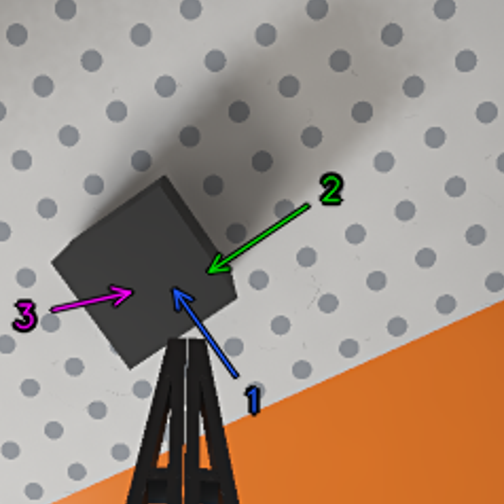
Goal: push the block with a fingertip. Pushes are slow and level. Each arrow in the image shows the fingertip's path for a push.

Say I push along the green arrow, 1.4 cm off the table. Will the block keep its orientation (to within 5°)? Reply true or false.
false
